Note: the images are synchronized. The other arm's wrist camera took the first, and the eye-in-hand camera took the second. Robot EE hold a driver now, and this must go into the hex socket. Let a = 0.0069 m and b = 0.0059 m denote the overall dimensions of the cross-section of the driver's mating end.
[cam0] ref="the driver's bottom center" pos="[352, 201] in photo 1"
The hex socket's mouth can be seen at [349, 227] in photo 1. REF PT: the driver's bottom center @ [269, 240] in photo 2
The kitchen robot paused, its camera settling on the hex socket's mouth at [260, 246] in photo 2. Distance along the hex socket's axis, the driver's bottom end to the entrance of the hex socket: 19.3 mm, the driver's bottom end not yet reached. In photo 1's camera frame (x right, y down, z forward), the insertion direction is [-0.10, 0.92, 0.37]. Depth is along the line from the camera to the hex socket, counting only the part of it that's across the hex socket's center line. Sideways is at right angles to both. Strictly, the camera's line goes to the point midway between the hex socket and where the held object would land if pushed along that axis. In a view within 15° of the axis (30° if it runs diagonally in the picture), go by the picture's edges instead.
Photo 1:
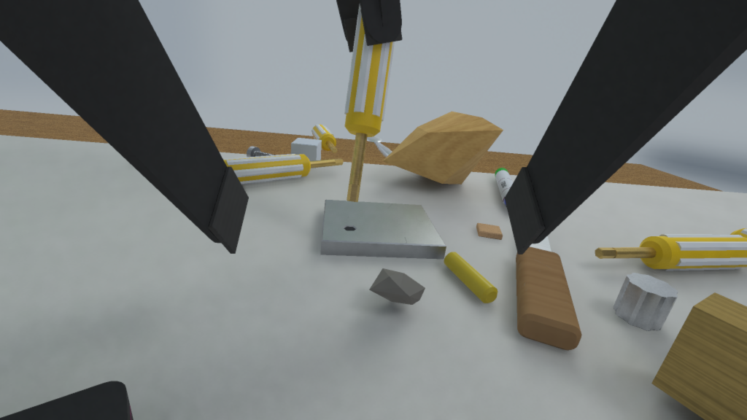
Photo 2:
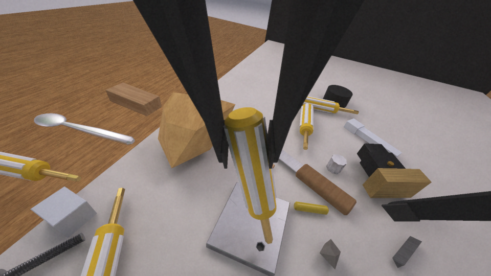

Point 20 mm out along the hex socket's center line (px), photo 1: [352, 197]
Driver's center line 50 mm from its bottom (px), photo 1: [364, 117]
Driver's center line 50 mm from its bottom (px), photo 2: [260, 201]
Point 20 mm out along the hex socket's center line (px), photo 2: [264, 238]
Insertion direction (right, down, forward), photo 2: [-0.12, 0.72, 0.68]
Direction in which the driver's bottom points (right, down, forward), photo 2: [0.18, 0.84, 0.52]
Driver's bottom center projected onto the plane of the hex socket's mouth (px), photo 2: [264, 248]
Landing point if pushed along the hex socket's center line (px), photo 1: [349, 230]
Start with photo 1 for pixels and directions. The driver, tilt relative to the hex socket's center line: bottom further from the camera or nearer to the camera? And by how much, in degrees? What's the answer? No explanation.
Nearer, 20 degrees
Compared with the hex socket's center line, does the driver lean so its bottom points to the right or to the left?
Left
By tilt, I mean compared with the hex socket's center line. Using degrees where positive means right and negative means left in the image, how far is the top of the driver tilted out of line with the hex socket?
3°
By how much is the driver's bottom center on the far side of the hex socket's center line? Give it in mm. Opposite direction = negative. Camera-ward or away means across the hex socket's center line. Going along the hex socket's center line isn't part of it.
-4.2
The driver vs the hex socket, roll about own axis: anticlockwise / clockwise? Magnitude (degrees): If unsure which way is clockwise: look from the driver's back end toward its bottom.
Can't tell exactly from this view: somewhere between 20 degrees clockwise and 11 degrees anticlockwise. I'd look again from closer, or from another side.
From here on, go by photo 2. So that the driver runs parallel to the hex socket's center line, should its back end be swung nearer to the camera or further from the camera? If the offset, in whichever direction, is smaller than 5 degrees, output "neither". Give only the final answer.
neither
